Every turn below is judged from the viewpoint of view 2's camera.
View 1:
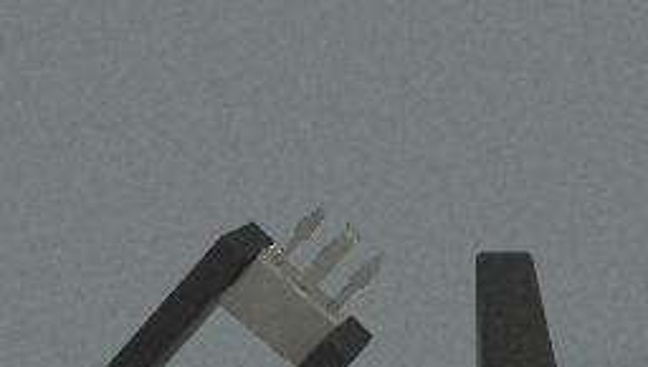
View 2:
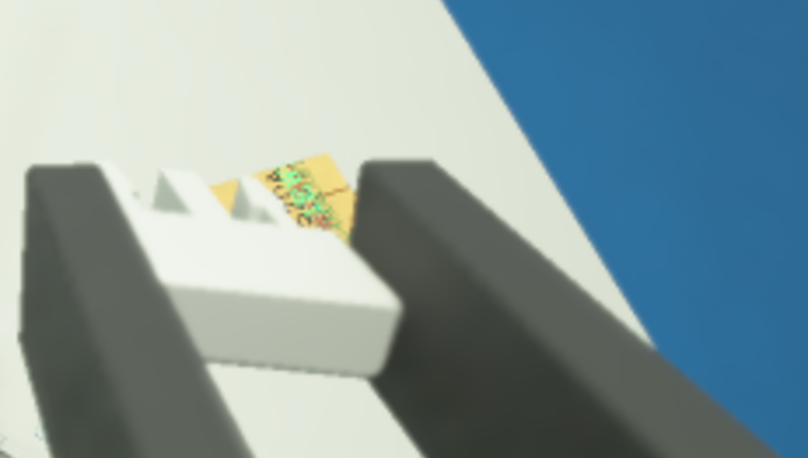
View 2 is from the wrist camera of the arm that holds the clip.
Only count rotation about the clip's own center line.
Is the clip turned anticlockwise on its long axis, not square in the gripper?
No
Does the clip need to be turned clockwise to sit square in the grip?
No
